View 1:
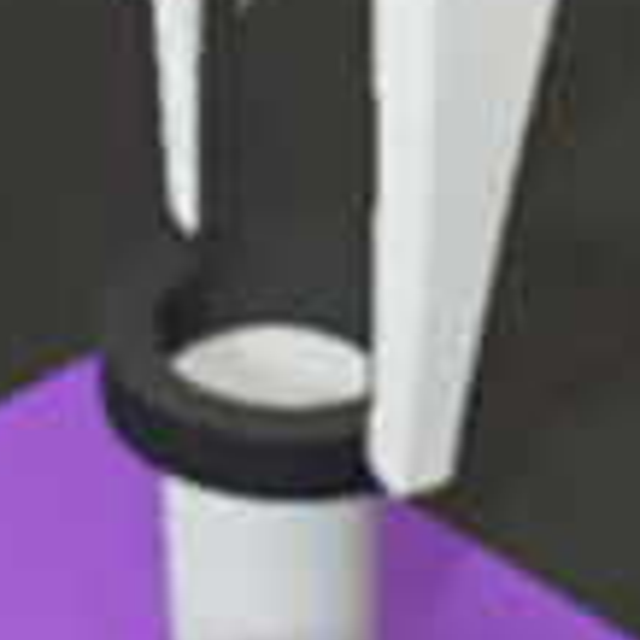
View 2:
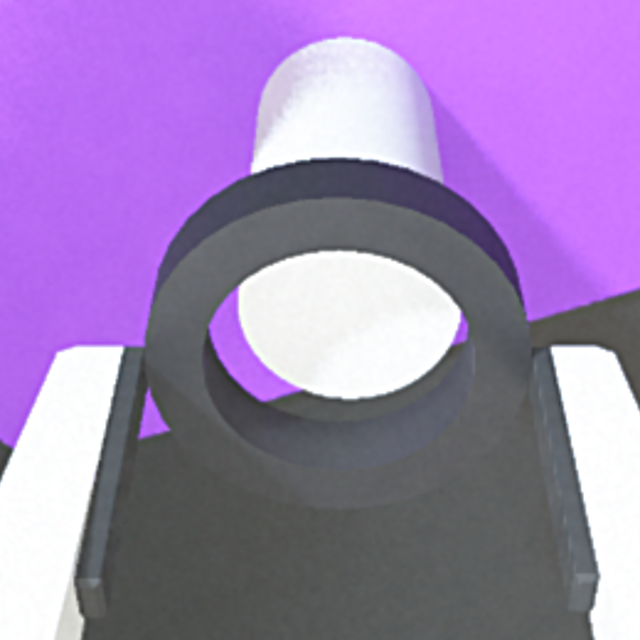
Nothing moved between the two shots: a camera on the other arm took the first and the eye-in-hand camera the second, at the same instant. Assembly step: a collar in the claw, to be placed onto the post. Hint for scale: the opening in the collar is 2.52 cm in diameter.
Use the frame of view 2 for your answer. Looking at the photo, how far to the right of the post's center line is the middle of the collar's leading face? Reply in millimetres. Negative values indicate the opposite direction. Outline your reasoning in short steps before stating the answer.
Leading end at [339, 321], post at [350, 307]
Gap along the axis ≈ 0.9 mm
Pushed straight on, it lands at [339, 316]
Its miss has a component of 10.9 px left
Scale that way ≈ 10.3 px/mm
Offset = 10.9 / 10.3 = 1.1 mm
So: -1.1
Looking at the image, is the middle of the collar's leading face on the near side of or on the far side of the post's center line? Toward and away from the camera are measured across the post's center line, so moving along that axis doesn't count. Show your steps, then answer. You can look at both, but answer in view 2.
View 2: leading end at [339, 321], post at [350, 307]
View 1: leading end at [285, 389], post at [271, 394]
Let g be the gap along the axis, d the offset away from view 2's camera, and s the offset to the right in view 2
s ≈ -1.1 mm
In view 2 it looks 1.3 mm out along the axis: 0.53 g + 0.85 d + 0.01 s = 1.3
In view 1 it looks 0.4 mm out along the axis: 0.8 g + 0.25 d + 0.55 s = 0.4
Solving: g = 1.0 mm, d = 0.9 mm
So: Far side
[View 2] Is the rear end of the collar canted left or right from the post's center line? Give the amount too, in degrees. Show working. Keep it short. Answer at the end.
Leading end at [339, 321]
10 mm back along its center line: [339, 384]
If it were straight, that would be at [340, 380]
The difference has a component of 0.5 px left
At about 11.03 px/mm, that's 0.5 / 11.03 = 0.0 mm
Its rear end leans asin(0.0 / 10) = 0° that way
So: 0°
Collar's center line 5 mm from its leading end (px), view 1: [287, 346]
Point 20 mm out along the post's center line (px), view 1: [268, 213]
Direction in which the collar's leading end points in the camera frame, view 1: [-0.04, 0.75, 0.66]
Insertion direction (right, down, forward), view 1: [0.00, 0.74, 0.68]
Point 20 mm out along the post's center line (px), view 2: [353, 433]
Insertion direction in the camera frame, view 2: [-0.06, -0.61, 0.79]
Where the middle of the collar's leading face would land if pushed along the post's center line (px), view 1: [285, 397]
